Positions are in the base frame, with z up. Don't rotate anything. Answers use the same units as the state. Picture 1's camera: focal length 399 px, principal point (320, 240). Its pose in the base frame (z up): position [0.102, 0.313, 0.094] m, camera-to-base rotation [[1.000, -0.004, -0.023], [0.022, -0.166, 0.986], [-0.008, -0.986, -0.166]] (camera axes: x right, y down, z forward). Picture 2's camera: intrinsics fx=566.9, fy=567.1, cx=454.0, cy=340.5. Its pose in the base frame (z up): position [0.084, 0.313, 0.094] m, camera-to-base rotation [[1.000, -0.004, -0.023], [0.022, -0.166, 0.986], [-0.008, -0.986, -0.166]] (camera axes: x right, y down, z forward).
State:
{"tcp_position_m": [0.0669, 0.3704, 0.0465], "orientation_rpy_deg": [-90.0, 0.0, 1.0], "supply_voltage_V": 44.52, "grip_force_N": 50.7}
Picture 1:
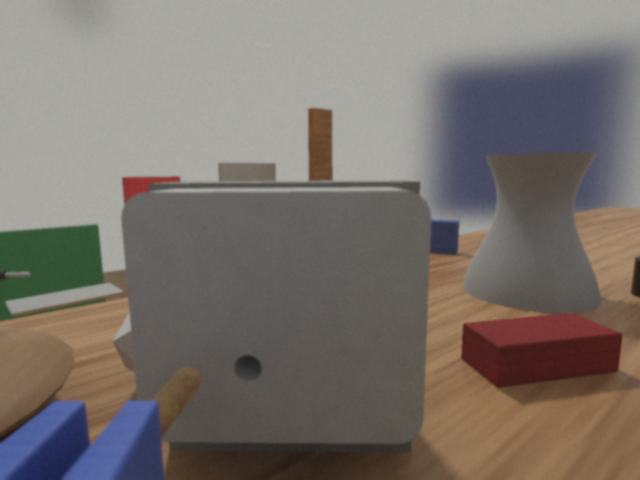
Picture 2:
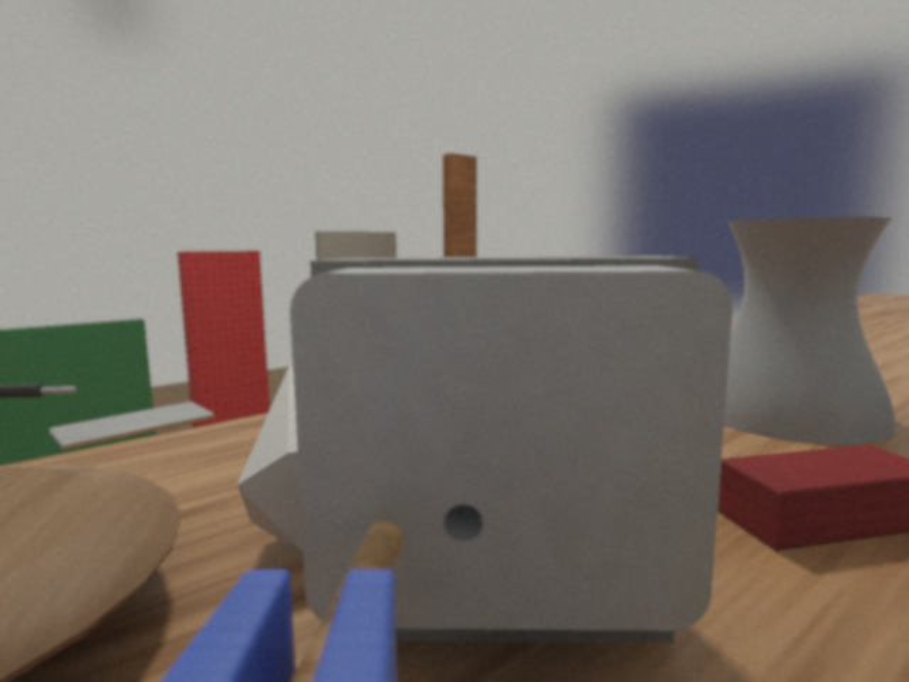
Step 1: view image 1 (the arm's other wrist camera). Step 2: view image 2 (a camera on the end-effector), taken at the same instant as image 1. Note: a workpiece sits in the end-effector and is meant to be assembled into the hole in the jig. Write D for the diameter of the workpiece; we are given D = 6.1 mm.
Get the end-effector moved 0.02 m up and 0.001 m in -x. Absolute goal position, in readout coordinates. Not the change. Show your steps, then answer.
Now at [0.0669, 0.3704, 0.0465]
Move by [-0.0010, 0.0000, 0.0200]
x: 0.0669 - 0.0010 = 0.0659
y: 0.3704 + 0.0000 = 0.3704
z: 0.0465 + 0.0200 = 0.0665
=> [0.0659, 0.3704, 0.0665]
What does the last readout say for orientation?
[-90.0, 0.0, 1.0]
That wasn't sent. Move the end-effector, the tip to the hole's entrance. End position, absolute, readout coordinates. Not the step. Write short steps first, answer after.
Now at [0.0669, 0.3704, 0.0465]
Move by [0.0122, 0.0048, -0.0003]
x: 0.0669 + 0.0122 = 0.0791
y: 0.3704 + 0.0048 = 0.3752
z: 0.0465 - 0.0003 = 0.0462
=> [0.0791, 0.3752, 0.0462]
